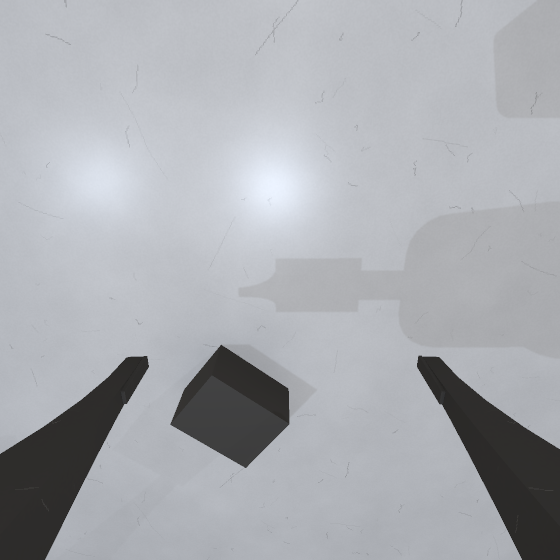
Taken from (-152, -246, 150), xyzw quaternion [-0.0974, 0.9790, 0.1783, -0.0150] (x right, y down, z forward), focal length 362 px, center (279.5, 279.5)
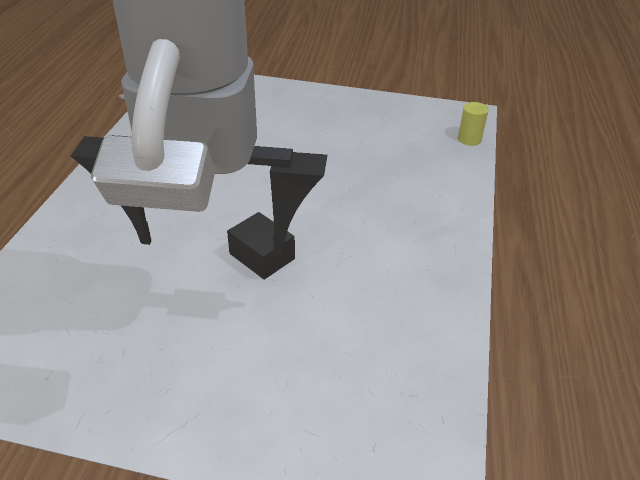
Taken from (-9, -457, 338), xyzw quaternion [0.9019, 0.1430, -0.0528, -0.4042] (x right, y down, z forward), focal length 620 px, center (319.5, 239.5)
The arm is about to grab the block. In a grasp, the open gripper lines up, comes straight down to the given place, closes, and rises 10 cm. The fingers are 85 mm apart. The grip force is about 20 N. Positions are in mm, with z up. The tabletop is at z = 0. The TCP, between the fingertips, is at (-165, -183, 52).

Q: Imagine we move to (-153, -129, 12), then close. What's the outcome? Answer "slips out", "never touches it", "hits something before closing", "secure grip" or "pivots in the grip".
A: secure grip

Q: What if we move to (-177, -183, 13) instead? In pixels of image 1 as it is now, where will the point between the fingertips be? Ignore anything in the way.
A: (309, 314)

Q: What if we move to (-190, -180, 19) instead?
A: (338, 333)

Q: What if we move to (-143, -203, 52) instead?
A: (219, 292)

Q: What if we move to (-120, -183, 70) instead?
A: (110, 370)
